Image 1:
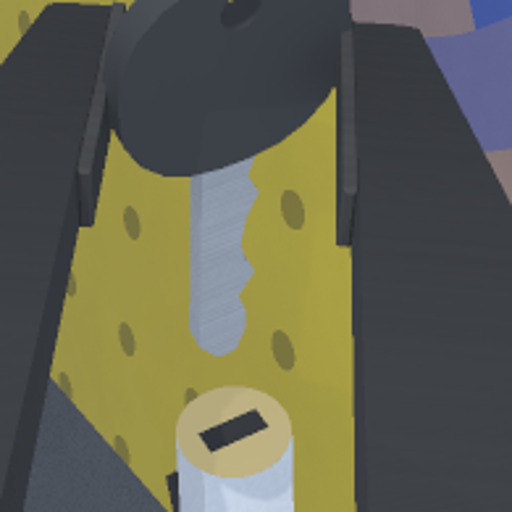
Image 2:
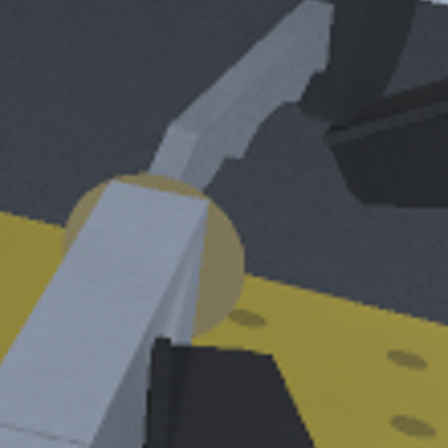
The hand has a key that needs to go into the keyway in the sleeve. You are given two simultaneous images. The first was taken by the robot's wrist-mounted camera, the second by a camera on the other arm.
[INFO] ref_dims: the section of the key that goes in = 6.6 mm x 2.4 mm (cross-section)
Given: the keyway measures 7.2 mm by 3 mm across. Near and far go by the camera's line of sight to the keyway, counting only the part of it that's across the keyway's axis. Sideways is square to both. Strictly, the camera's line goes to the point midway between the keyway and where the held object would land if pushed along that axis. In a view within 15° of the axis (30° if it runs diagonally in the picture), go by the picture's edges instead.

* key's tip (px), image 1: (221, 344)
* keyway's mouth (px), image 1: (233, 430)
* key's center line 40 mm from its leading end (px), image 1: (229, 67)
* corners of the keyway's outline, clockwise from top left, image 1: (197, 433), (255, 408), (269, 427), (210, 453)
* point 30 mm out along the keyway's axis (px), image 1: (225, 199)
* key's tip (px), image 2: (163, 186)
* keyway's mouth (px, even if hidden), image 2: (152, 259)
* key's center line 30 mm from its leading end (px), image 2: (318, 35)
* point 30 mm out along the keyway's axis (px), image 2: (240, 89)
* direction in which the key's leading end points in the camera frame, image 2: [-0.49, 0.36, -0.80]
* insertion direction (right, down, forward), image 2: [-0.29, 0.35, -0.89]
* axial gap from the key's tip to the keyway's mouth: 10.4 mm
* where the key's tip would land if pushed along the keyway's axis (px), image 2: (128, 252)
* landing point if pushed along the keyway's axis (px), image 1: (224, 420)

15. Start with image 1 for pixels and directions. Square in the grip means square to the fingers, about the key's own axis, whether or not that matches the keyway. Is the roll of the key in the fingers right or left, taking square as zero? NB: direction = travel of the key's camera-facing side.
right

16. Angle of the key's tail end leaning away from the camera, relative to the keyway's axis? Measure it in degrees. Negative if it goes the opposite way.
-12

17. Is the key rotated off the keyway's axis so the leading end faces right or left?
left

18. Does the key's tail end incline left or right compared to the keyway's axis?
right

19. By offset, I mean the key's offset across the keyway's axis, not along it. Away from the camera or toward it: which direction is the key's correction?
Toward the camera.

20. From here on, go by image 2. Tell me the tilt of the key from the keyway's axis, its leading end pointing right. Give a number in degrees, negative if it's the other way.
-10

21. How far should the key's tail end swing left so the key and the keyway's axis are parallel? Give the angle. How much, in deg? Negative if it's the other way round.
10
